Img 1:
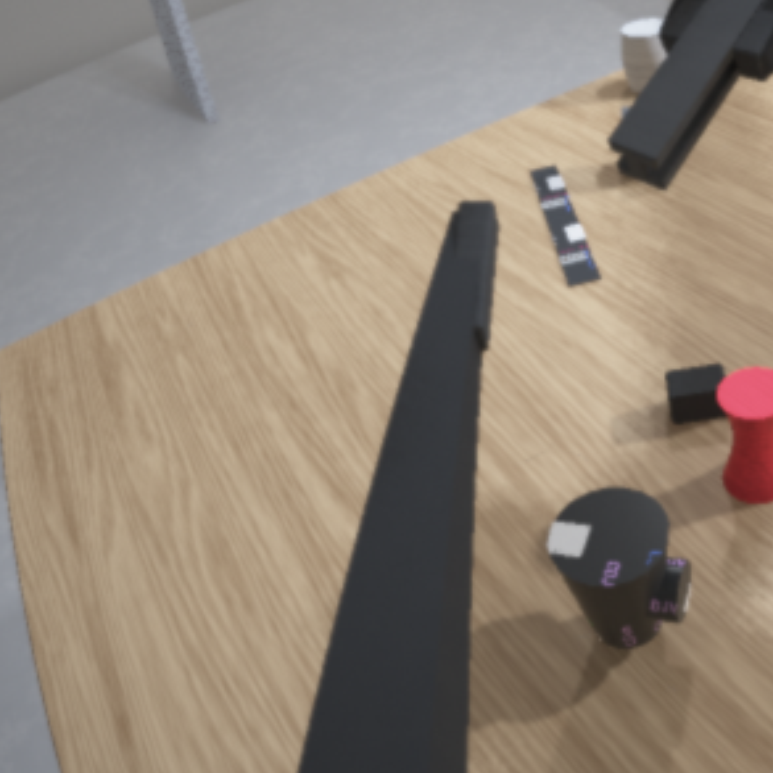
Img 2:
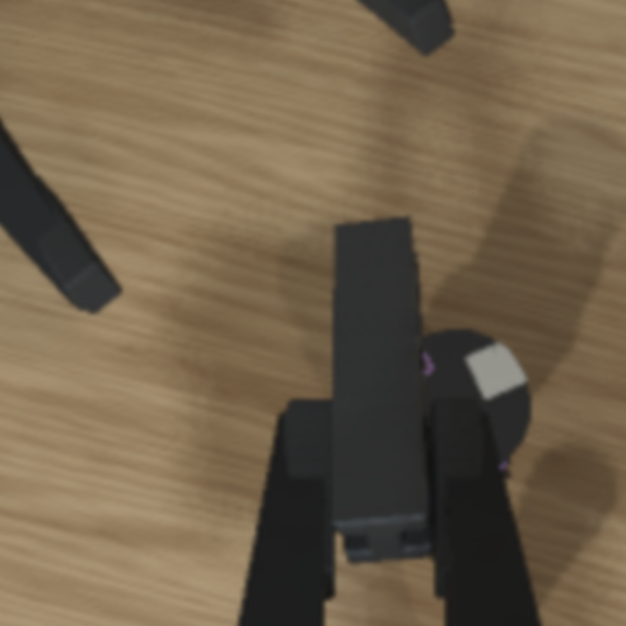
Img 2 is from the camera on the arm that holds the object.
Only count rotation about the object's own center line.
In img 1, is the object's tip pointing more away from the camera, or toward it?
Toward
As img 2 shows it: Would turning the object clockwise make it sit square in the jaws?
Yes
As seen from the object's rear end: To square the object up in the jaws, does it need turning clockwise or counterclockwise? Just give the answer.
Clockwise
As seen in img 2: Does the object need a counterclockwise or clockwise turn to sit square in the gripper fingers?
Clockwise
